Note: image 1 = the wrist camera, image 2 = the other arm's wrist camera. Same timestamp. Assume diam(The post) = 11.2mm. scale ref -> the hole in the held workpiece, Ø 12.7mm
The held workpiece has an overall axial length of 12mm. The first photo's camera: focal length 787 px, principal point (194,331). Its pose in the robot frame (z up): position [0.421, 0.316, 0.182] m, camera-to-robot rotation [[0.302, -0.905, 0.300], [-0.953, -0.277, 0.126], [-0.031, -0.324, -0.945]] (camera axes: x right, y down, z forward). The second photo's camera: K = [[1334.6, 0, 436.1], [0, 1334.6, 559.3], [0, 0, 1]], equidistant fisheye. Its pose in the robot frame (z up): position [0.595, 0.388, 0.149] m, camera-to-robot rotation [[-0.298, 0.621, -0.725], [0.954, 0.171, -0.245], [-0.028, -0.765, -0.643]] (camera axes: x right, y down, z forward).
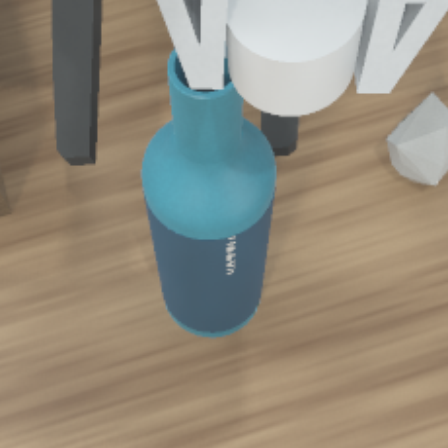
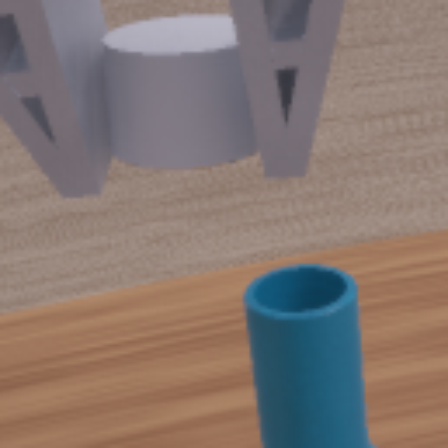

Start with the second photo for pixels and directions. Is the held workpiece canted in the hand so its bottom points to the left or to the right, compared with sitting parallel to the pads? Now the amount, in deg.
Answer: 6 degrees left
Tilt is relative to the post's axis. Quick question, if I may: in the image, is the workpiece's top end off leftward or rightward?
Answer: It is off 4° rightward.
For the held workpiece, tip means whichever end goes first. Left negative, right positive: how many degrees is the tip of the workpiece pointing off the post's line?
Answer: -4°
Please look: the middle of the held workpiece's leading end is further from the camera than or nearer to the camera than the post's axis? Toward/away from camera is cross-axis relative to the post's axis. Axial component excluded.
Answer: Further
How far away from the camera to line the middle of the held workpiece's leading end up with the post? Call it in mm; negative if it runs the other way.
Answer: -11
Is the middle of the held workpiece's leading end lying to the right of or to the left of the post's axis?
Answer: Left
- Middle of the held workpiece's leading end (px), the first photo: (291,60)
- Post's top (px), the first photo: (205,65)
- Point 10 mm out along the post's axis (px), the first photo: (204,16)
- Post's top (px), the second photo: (300,289)
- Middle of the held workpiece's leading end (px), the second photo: (189,145)
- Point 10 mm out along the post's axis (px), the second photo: (291,196)
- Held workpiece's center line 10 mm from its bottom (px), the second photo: (185,49)
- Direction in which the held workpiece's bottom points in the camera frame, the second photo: [-0.03, 0.81, 0.59]
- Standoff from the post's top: 12 mm
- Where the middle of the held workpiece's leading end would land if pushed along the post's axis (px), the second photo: (203,253)
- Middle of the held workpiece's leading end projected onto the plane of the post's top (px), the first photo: (283,117)
